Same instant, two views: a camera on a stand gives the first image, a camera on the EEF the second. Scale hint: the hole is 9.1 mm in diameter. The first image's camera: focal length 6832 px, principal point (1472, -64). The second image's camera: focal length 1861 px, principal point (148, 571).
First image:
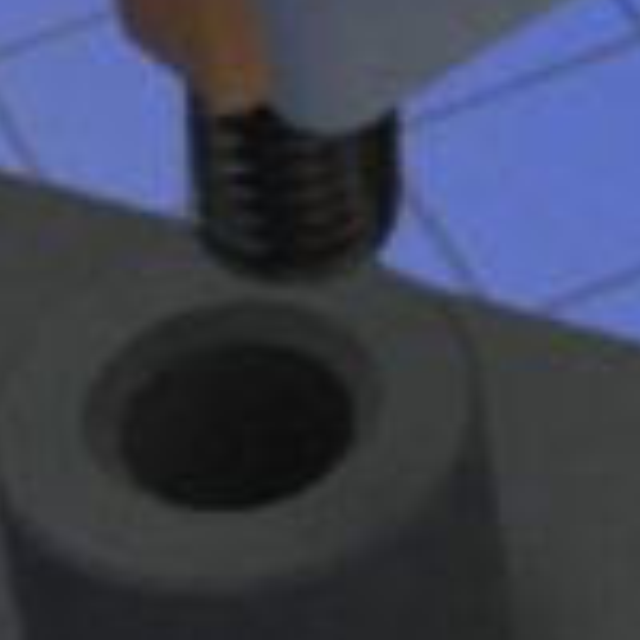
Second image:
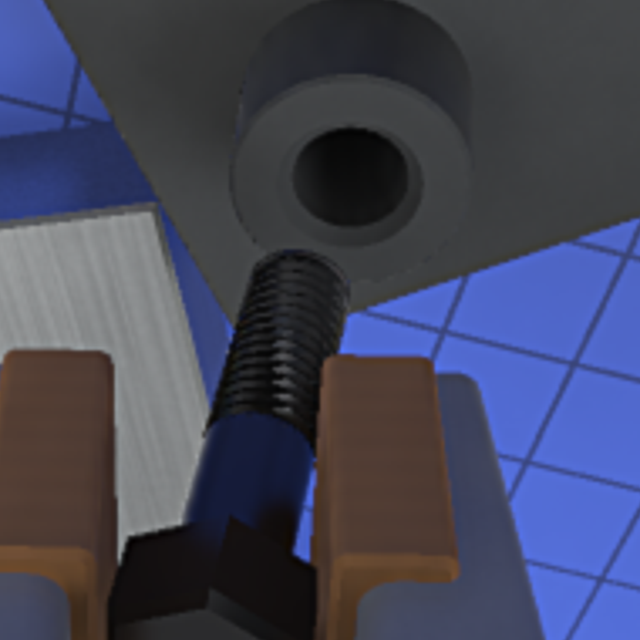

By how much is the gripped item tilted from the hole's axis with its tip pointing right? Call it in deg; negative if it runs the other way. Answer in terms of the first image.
-5
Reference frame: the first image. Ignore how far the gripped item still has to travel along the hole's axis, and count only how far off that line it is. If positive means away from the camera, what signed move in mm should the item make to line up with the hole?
+1.7 mm
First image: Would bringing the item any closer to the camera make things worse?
Yes
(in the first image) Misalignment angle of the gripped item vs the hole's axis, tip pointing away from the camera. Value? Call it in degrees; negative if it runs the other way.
+3
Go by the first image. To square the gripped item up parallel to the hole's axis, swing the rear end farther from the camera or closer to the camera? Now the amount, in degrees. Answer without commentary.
3° farther
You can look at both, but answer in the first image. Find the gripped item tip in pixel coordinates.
(293, 213)
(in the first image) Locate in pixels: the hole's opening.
(233, 405)
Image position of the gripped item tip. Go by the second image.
(300, 289)
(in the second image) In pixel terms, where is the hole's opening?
(349, 186)
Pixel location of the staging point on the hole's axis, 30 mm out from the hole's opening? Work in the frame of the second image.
(330, 436)
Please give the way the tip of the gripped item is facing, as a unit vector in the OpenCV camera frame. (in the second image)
[0.21, -0.72, 0.66]
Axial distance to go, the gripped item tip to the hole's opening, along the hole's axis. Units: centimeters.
1.11 cm
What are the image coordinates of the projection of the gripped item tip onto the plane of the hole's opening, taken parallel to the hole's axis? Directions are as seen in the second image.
(308, 206)
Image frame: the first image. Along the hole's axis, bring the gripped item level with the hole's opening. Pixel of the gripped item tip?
(324, 422)
